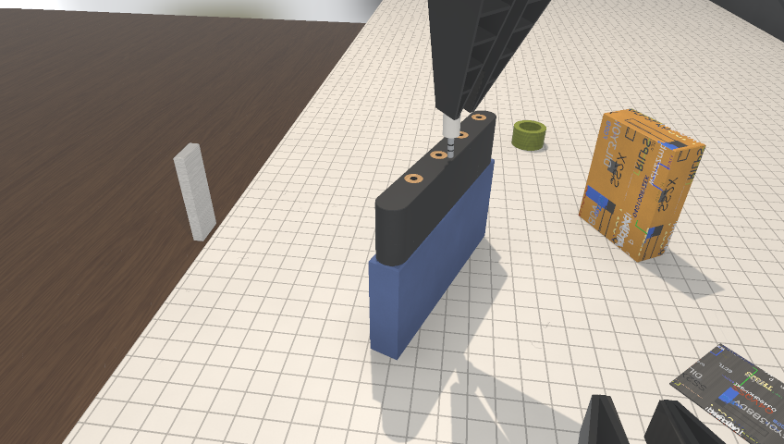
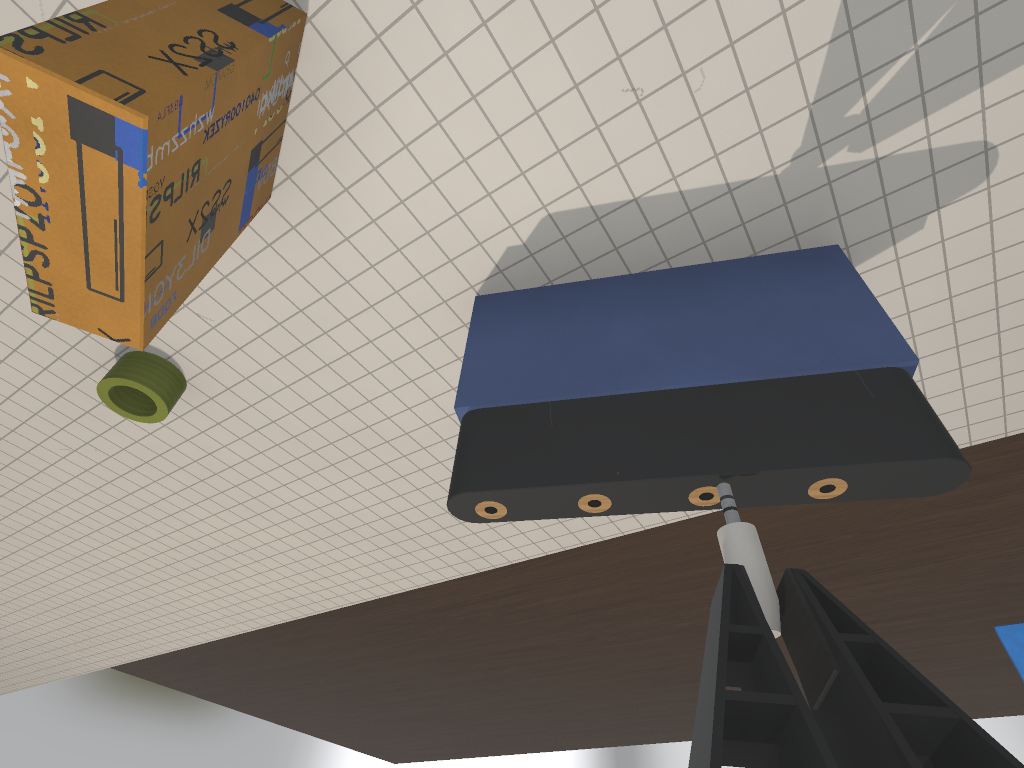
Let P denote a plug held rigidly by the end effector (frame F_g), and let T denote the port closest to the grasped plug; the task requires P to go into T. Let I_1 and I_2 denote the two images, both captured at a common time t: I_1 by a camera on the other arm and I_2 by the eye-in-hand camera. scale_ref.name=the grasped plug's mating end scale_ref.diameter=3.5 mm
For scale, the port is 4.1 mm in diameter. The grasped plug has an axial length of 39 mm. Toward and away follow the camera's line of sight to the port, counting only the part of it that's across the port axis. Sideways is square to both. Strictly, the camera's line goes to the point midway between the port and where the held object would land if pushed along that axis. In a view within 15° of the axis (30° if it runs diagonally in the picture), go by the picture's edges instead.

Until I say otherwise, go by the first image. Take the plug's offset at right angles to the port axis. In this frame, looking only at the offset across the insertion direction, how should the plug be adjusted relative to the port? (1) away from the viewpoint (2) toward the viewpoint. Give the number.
1

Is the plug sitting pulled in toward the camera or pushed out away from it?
Pulled in toward the camera, 6.6 mm.

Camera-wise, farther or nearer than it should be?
Nearer

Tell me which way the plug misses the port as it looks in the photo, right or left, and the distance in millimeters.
Right, 6.7 millimeters

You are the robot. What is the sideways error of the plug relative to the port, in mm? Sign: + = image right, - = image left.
+6.7 mm

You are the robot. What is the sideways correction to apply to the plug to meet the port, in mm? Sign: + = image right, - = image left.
-6.7 mm

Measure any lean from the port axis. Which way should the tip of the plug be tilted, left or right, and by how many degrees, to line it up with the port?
Left, 2 degrees

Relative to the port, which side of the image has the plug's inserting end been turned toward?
Right
